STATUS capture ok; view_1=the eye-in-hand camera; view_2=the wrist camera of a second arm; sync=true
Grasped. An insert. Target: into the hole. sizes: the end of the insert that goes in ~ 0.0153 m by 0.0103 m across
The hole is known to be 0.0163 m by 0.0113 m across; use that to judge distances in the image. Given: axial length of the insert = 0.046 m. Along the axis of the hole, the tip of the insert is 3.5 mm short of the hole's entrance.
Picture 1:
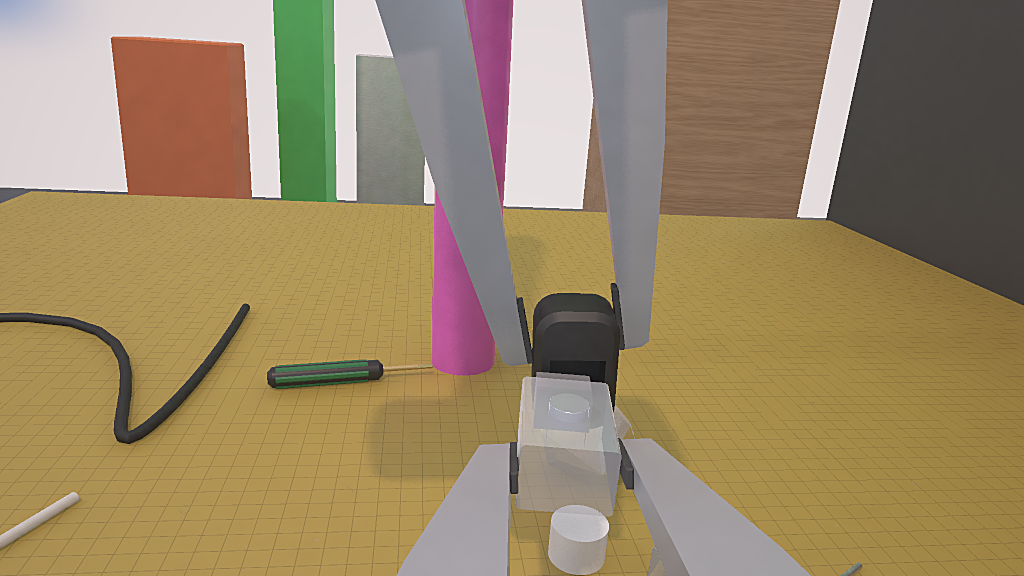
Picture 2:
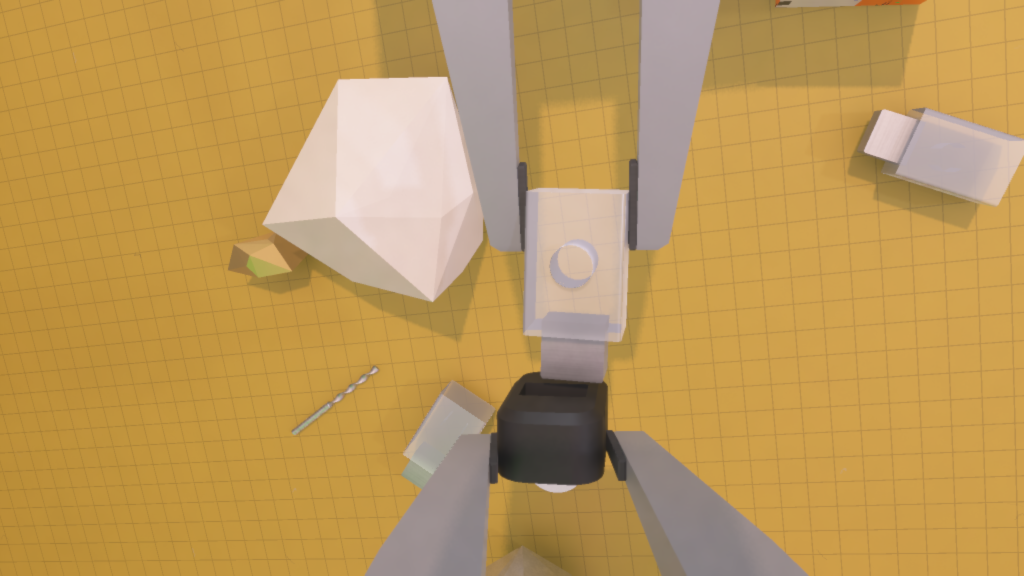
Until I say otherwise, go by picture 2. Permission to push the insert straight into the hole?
No. Swing the insert's rear end 3 deg further from the camera, pivoting on its tip. Roll it 3 deg anticlockwise, as seen from its rear end. Shift the insert 0.50 cm to the left and 0.14 cm nearer to the camera. Then push it straight in.
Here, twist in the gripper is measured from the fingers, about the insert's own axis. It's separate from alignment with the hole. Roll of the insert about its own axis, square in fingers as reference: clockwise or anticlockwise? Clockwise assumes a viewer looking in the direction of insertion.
clockwise
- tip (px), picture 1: (561, 388)
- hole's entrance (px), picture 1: (577, 377)
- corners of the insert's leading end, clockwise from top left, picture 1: (537, 371), (588, 375), (584, 405), (534, 401)
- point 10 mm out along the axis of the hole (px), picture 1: (580, 395)
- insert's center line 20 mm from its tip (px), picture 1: (563, 424)
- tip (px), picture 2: (574, 374)
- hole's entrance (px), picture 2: (554, 389)
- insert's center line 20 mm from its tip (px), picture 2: (576, 296)
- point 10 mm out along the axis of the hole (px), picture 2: (553, 350)
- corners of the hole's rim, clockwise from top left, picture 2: (525, 382), (588, 384), (585, 397), (518, 395)
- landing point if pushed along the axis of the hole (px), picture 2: (574, 388)
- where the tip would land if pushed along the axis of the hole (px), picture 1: (560, 382)
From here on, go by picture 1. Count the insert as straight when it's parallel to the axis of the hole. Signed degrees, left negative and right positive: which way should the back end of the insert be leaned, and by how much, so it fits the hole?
+2°
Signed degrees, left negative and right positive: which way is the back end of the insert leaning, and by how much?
-2°
